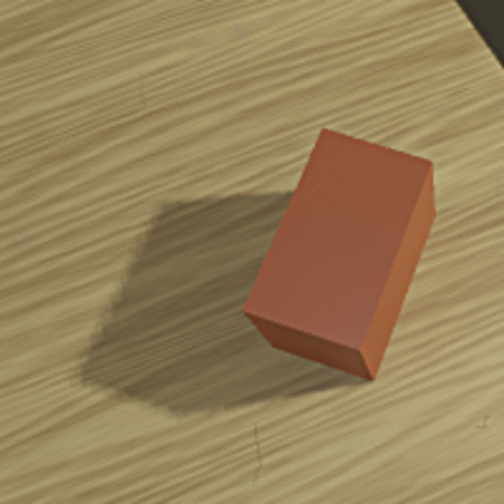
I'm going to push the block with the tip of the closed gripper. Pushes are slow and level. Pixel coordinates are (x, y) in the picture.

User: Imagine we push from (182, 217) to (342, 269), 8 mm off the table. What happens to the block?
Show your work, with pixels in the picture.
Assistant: In the picture, it goes mostly right.
The center of mass is at (349, 258). Projected to the push's height, it's at (354, 273).
The push's line passes through the center of mass.
Pushing right, through the center of mass, slides it with almost no turn.
Answer: It slides along with almost no turn.
